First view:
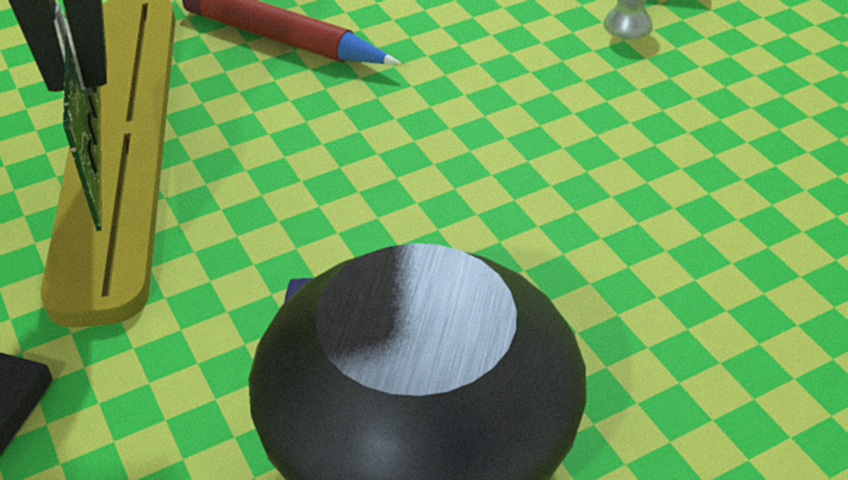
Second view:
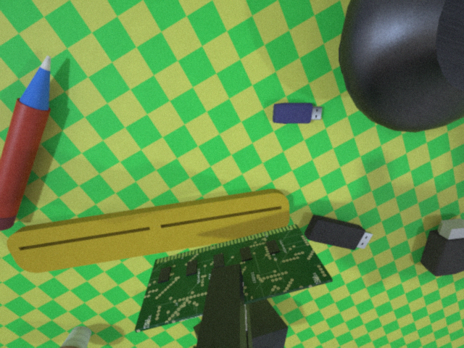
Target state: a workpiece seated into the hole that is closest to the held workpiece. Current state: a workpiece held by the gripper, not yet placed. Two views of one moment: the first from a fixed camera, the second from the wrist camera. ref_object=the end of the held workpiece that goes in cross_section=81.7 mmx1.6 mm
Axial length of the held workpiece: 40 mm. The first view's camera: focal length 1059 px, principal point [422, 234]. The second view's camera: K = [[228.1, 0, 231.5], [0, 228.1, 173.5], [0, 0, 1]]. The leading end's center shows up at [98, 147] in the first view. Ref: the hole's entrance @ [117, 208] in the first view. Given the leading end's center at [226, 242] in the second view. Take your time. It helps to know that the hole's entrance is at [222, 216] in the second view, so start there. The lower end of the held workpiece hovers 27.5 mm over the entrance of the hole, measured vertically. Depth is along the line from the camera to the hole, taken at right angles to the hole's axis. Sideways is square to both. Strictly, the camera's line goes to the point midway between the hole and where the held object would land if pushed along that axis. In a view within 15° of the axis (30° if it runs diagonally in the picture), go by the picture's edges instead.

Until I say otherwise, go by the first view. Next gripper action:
Turn the workpiece 6 degrees clockwise, as seen from its back end. Then slide it straight in.
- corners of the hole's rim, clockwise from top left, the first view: [123, 135], [130, 134], [109, 293], [101, 294]
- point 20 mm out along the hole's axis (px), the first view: [104, 164]
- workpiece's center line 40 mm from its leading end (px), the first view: [68, 43]
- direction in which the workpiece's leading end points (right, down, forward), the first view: [0.02, 0.72, 0.69]
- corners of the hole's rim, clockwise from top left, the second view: [161, 224], [280, 206], [280, 209], [162, 227]
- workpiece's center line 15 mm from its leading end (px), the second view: [228, 261]
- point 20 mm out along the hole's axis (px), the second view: [224, 234]
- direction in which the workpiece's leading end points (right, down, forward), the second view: [-0.10, -0.35, 0.93]
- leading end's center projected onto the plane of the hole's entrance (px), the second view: [222, 216]
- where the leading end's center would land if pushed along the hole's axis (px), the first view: [117, 209]
